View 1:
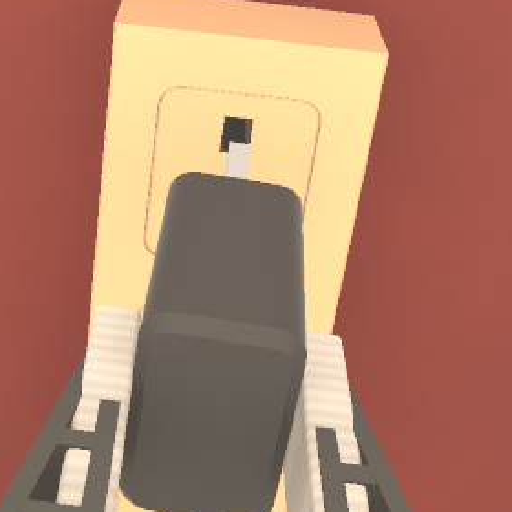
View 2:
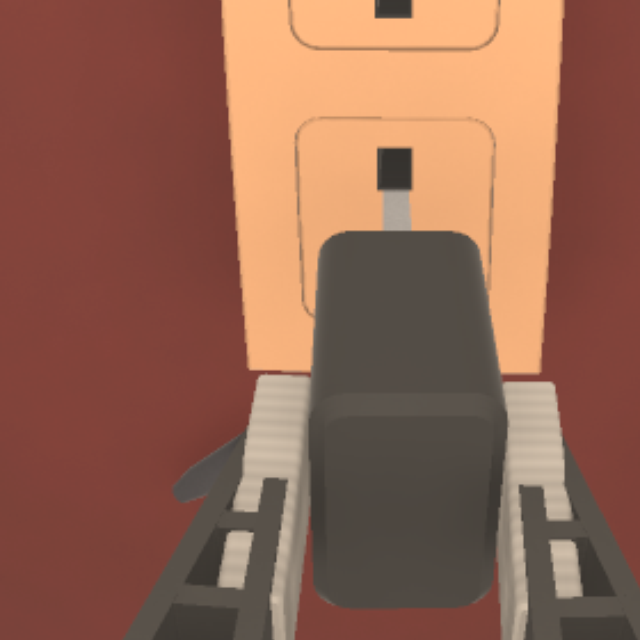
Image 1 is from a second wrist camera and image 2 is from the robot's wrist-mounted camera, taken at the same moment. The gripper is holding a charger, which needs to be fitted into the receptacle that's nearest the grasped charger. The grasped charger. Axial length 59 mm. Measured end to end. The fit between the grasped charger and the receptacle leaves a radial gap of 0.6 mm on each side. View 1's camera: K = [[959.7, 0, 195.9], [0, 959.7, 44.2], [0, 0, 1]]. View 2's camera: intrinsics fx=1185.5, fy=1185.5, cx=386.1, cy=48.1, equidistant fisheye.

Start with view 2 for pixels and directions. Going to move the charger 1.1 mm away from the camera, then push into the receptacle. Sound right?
Not yet. That move goes the wrong way. Swing the charger's back end 2.8° left, pivoting on its tip. Move the charger 1.1 mm towards the camera. Then push it straight in.
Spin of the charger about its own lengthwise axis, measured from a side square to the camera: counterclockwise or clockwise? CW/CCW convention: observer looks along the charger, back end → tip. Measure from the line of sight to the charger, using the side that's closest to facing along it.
clockwise
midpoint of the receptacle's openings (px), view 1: (229, 182)
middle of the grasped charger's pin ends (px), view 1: (229, 204)
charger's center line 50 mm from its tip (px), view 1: (212, 385)
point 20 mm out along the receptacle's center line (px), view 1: (229, 236)
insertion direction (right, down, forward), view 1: [0.03, -0.38, 0.92]
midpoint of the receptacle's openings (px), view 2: (395, 226)
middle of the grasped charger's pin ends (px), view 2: (394, 265)
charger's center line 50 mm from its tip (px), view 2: (403, 469)
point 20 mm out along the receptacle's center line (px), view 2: (391, 291)
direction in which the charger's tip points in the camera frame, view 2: [-0.02, -0.36, 0.93]
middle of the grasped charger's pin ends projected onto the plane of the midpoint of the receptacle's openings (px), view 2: (396, 232)
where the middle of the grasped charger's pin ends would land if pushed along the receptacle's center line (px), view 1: (229, 177)
